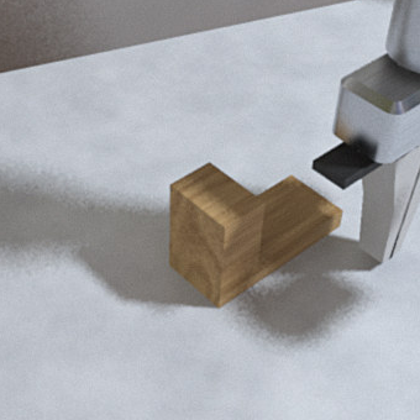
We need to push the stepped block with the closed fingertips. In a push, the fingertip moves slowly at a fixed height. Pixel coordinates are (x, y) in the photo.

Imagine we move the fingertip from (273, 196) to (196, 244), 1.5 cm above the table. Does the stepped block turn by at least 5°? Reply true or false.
true

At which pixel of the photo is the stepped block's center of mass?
(236, 232)
